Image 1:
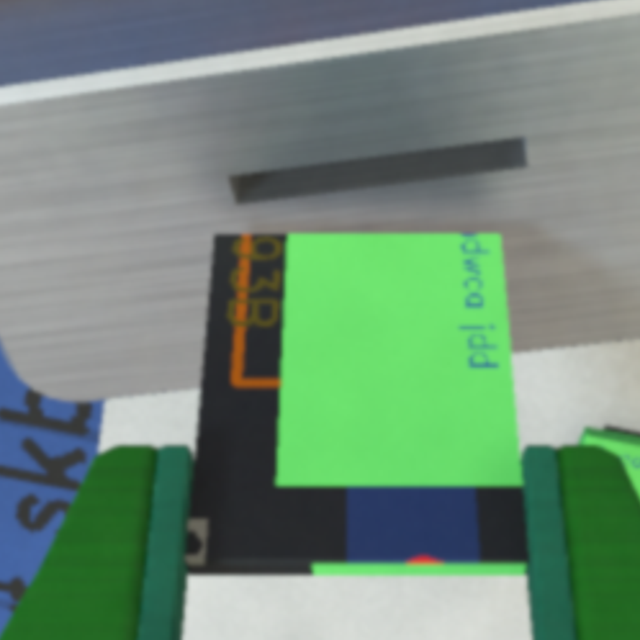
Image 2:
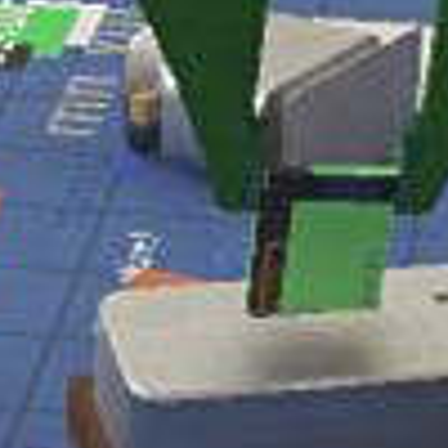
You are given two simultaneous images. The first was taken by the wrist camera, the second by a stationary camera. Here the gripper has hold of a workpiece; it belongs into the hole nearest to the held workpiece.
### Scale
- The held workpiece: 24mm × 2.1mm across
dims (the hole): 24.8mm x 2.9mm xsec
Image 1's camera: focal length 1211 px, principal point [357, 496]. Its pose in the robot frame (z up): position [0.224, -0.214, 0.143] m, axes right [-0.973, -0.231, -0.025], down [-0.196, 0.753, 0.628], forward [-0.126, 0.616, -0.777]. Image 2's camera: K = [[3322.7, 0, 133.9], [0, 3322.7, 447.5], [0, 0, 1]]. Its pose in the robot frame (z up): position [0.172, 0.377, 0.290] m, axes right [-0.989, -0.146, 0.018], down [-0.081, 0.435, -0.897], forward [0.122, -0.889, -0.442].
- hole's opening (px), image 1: [377, 171]
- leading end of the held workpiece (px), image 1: [357, 240]
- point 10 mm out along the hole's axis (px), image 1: [378, 245]
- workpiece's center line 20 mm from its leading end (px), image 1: [357, 431]
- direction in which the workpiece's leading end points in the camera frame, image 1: [0.00, -0.84, 0.55]
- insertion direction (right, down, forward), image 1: [0.00, -0.75, 0.66]
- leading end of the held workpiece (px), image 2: [310, 308]
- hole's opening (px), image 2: [315, 308]
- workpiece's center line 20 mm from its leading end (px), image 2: [323, 223]
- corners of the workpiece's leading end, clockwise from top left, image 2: [243, 304], [376, 305], [377, 313], [244, 312]
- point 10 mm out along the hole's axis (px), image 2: [320, 261]
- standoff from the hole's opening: 3.1 mm
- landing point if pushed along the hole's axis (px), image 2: [309, 323]
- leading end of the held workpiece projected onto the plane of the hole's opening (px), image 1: [357, 218]

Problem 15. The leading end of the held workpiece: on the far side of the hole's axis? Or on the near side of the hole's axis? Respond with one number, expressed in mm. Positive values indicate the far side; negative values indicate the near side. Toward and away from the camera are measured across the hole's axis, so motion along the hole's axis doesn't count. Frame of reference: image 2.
-5.0

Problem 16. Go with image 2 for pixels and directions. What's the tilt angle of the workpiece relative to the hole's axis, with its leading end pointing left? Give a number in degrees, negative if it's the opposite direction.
1.4

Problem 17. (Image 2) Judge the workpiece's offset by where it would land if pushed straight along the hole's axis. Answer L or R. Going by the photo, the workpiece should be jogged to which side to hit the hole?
R

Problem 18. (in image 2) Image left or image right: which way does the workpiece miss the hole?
Image left

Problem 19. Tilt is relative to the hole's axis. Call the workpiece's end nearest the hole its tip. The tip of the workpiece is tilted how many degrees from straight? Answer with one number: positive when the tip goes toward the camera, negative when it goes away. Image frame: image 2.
-8.0°

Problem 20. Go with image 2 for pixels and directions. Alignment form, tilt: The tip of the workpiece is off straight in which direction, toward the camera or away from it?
The tip is off straight by 8.0° away from the camera.

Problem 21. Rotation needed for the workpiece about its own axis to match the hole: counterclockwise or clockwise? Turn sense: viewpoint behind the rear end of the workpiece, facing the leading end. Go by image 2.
counterclockwise

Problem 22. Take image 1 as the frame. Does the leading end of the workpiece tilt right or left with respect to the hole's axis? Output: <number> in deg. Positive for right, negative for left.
0.2
